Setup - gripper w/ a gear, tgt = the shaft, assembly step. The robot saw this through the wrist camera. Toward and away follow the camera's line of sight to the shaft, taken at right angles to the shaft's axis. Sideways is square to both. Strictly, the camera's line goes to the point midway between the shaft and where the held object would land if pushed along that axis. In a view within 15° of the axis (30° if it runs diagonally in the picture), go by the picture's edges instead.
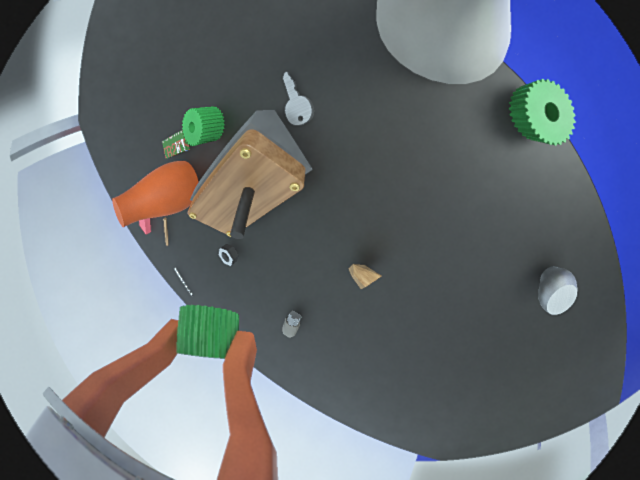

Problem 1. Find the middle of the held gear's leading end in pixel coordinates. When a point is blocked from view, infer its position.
(209,312)

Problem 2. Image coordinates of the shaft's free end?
(236,235)

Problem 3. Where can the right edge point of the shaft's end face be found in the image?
(243,237)

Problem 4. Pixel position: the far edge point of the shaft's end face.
(235,238)

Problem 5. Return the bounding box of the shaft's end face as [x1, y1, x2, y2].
[230, 231, 243, 239]

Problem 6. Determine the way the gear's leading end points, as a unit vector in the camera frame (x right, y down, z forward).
[-0.08, -0.85, 0.51]

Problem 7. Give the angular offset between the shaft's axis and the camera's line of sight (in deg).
62.0°

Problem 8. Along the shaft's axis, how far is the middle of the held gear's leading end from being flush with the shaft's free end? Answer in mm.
45 mm

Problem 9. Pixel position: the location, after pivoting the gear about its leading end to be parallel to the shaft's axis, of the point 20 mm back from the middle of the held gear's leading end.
(203,350)

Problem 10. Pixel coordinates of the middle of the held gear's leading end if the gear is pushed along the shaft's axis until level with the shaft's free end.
(226,235)

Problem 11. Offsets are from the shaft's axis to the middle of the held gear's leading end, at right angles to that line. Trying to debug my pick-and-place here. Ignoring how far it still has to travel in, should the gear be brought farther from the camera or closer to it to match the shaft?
Closer

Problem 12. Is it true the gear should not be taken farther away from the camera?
Yes

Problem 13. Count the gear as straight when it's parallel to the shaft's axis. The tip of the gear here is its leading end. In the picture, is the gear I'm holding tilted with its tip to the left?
Yes

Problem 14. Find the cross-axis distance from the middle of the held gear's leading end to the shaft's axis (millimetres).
7 mm
